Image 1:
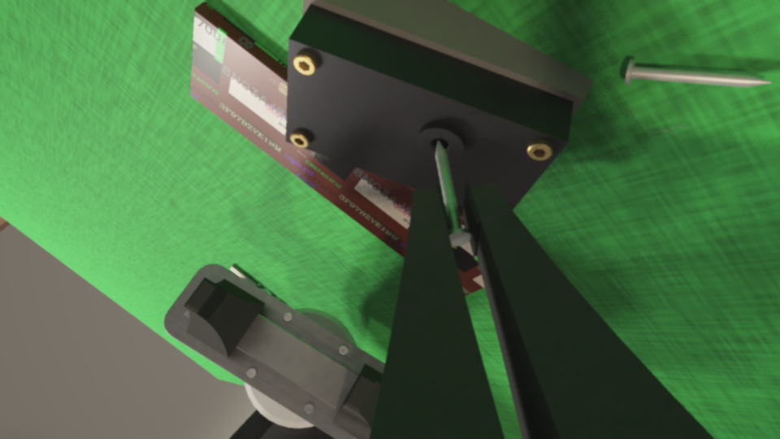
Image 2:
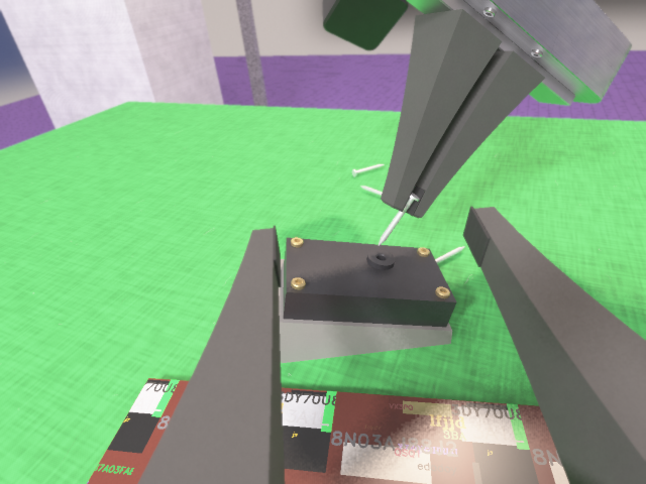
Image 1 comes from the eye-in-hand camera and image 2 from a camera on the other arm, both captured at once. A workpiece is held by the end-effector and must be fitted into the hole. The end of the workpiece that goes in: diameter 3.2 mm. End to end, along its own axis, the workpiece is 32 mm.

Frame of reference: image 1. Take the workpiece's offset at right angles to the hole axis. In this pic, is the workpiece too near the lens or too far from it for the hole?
Too near

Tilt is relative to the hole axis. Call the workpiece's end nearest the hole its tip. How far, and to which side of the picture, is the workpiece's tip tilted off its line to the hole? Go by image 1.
22° to the left
